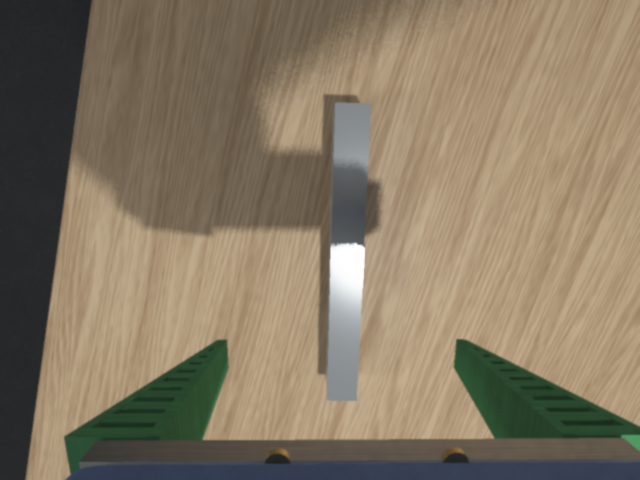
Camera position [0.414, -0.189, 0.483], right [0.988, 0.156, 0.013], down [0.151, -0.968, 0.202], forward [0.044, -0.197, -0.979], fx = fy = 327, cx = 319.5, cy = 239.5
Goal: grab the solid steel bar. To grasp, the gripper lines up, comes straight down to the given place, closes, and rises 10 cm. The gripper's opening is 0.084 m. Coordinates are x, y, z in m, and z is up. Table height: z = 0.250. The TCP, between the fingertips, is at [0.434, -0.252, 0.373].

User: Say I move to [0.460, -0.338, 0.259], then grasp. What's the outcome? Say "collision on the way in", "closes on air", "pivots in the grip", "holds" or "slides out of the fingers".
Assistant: pivots in the grip

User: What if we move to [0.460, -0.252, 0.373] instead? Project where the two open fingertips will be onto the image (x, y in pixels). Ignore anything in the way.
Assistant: [297, 363] and [521, 362]

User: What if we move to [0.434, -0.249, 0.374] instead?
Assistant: [228, 346] and [457, 346]
